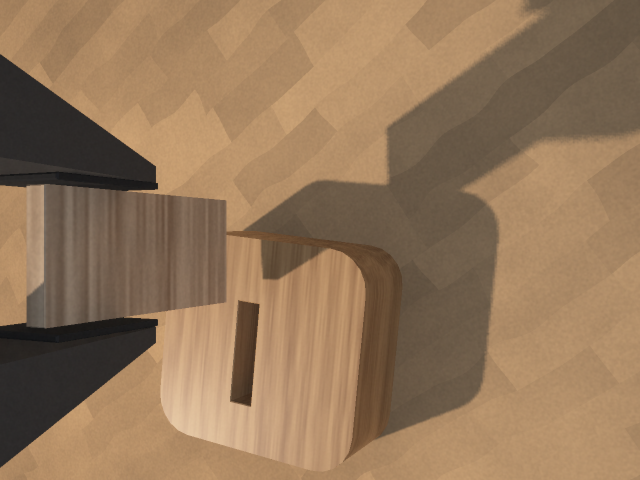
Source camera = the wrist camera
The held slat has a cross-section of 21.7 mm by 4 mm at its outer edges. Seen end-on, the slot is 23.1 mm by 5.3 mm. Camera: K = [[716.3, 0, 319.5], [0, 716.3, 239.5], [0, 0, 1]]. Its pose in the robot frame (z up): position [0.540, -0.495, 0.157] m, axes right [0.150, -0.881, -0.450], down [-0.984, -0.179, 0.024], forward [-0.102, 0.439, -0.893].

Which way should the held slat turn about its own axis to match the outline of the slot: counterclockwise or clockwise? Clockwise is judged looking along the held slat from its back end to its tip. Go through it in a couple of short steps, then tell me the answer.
Across its tip, its midline runs from (219, 200) to (219, 301)
Matched to the slot, that would run from (224, 200) to (214, 301)
So it's rolled about 6° counterclockwise
Final answer: Clockwise
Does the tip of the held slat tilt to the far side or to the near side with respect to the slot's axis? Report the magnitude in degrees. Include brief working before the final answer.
Tip at (219, 251)
50 mm back along its center line: (35, 255)
If it were straight, that would be at (30, 263)
The difference has a component of 6.4 px to the near side
At about 4.73 px/mm, that's 6.4 / 4.73 = 1.4 mm
Its back end leans asin(1.4 / 50) = 2° that way, so its tip points to the far side
Final answer: 2° to the far side
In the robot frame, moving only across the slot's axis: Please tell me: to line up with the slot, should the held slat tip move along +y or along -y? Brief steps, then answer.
Move toward the bottom of the picture ≈ 23.0 mm, along [-0.93, -0.36, 0.00]
Move to the far side ≈ 3.3 mm, along [-0.36, 0.93, 0.00]
y: 23.0 × -0.36 + 3.3 × 0.93 = -5.2 mm
Final answer: -y
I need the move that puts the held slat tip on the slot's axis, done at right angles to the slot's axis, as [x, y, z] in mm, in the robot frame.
[-22.6, -5.3, 0.0]
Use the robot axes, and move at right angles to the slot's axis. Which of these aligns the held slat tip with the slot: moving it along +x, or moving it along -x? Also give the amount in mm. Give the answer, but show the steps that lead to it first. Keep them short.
Move toward the bottom of the picture ≈ 23.0 mm, along [-0.93, -0.36, 0.00]
Move to the far side ≈ 3.3 mm, along [-0.36, 0.93, 0.00]
x: 23.0 × -0.93 + 3.3 × -0.36 = -22.6 mm
Final answer: 22.6 mm -x
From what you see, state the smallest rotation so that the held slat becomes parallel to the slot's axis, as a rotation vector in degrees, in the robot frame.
[-1, -2, 0]
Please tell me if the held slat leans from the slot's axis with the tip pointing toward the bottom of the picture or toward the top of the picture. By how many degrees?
1° down
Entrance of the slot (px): (244, 353)
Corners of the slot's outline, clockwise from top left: (238, 300), (259, 304), (250, 406), (230, 401)
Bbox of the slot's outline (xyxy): [230, 300, 259, 406]
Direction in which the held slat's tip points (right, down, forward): [0.43, 0.00, 0.90]
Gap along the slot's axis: 7.7 mm
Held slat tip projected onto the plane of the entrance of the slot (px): (238, 249)
